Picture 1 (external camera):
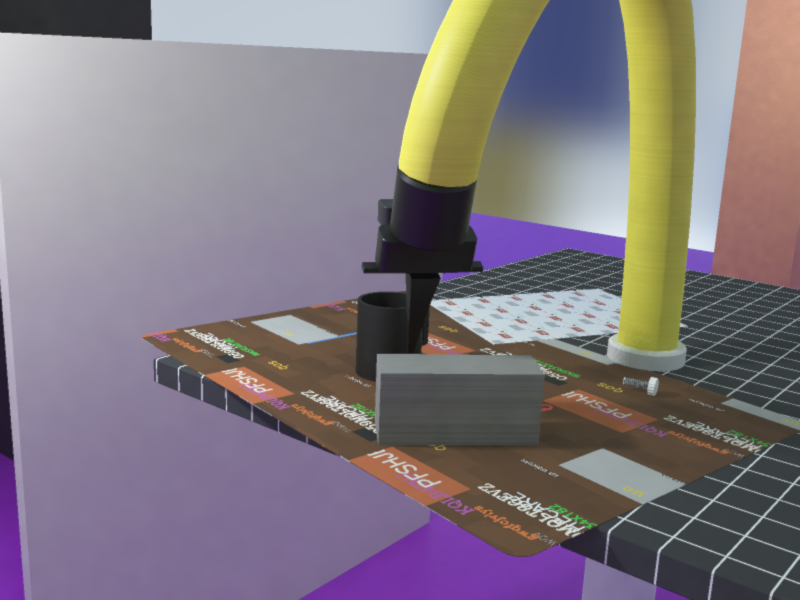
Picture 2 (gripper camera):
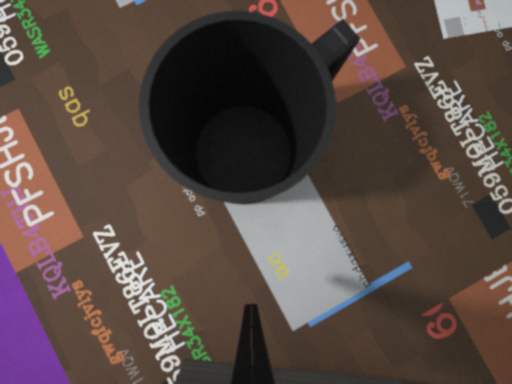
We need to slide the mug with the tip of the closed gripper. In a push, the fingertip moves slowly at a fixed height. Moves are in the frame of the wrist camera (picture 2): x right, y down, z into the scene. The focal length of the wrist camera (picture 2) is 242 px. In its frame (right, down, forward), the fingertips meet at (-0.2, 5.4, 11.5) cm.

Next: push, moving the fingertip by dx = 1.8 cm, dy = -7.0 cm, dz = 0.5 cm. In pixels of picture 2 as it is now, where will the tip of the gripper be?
(286, 161)

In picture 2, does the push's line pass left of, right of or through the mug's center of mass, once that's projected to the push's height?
Right of it

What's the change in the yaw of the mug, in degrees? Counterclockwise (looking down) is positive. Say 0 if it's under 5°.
14

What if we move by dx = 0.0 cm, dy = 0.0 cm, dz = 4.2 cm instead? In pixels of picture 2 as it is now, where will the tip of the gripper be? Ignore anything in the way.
(252, 276)
